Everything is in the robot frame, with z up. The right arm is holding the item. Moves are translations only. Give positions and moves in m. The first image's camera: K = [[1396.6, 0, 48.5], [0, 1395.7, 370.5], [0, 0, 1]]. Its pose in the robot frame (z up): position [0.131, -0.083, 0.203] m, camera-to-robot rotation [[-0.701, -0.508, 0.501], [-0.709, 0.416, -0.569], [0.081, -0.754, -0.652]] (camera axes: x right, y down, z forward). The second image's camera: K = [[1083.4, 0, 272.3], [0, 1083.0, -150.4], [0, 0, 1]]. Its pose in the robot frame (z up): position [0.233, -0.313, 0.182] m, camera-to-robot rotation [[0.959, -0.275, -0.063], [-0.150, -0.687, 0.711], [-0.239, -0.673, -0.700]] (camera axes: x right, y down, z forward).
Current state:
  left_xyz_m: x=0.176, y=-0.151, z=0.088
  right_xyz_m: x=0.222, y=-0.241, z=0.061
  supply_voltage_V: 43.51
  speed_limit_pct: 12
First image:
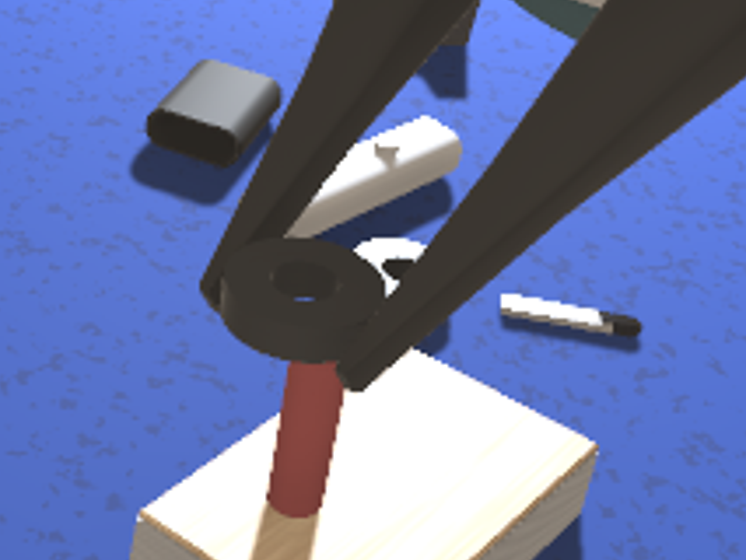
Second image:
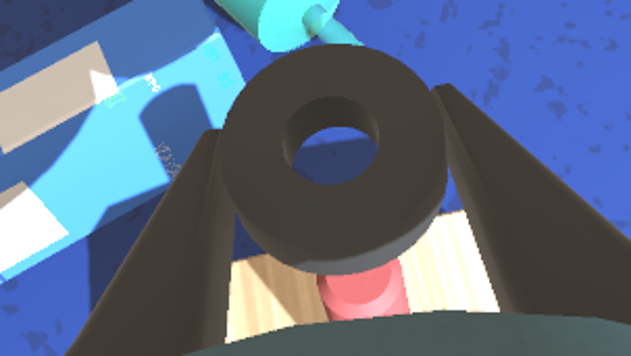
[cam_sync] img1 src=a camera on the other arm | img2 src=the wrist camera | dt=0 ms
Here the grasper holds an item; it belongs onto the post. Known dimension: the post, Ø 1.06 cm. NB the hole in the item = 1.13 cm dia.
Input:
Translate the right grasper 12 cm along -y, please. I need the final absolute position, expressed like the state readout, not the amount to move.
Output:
x=0.222, y=-0.361, z=0.061
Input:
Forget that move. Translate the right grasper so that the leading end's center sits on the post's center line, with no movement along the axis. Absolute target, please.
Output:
x=0.222, y=-0.249, z=0.061
